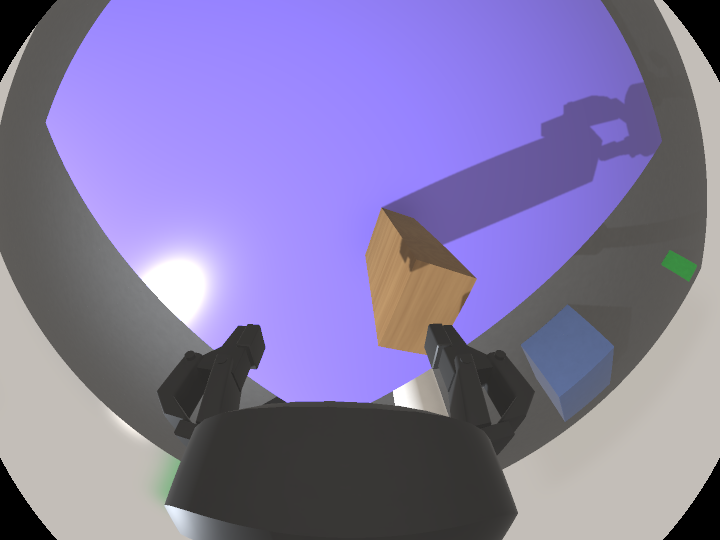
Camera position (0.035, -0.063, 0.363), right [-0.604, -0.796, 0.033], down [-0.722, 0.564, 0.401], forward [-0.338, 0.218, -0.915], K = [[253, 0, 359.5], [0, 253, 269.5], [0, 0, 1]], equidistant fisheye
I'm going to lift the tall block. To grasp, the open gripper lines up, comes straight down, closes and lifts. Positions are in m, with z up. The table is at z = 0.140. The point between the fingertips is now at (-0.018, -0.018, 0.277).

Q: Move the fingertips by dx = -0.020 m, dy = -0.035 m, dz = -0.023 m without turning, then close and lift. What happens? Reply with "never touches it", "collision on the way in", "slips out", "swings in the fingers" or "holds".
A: holds

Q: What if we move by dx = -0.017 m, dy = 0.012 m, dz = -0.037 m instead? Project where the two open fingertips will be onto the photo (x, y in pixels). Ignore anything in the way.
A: (287, 325) and (407, 325)

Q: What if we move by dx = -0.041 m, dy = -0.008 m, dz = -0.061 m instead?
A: (338, 313) and (440, 311)

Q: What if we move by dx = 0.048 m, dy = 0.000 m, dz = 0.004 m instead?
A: (182, 261) and (361, 259)

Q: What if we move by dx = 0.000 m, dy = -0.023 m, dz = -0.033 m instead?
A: (309, 277) and (444, 276)

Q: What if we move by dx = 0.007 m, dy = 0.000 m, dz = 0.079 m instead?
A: (177, 501) and (482, 515)

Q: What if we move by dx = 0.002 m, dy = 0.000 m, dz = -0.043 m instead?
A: (281, 288) and (405, 288)

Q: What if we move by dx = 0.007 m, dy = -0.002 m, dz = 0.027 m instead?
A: (232, 366) and (440, 368)

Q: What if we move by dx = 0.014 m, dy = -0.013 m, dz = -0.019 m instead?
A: (271, 281) and (424, 280)
